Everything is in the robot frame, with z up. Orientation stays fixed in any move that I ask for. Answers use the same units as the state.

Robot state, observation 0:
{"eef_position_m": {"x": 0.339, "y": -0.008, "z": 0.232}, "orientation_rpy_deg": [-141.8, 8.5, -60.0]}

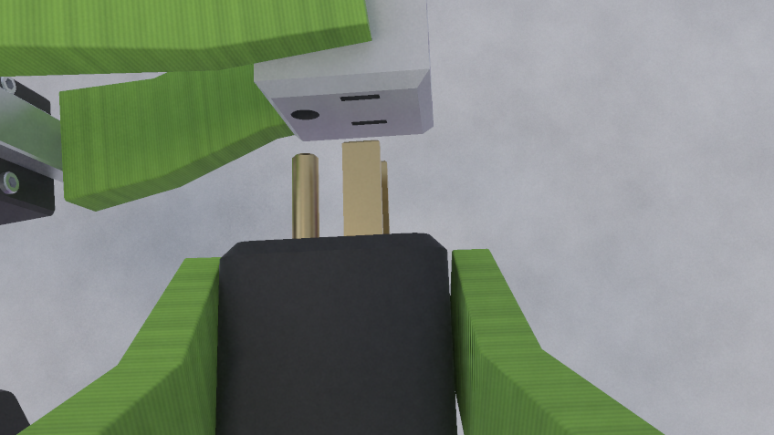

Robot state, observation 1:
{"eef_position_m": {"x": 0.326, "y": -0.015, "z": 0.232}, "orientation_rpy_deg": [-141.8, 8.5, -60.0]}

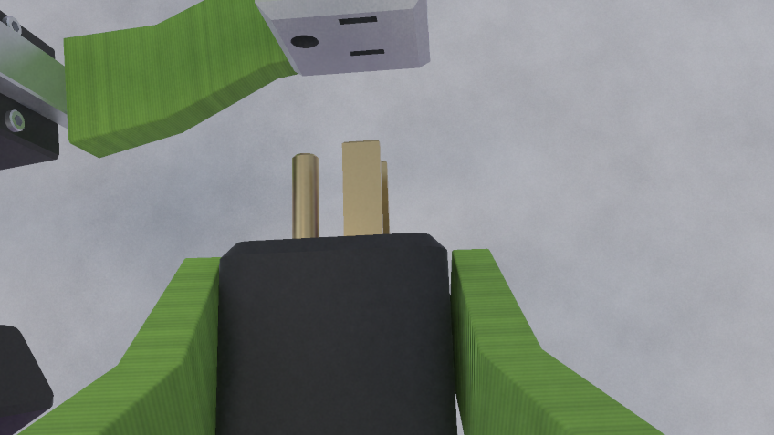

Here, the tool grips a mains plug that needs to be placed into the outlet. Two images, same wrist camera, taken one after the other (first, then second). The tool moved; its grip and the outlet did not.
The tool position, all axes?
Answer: {"x": 0.326, "y": -0.015, "z": 0.232}
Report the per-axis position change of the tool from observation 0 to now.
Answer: {"x": -0.013, "y": -0.007, "z": 0.000}
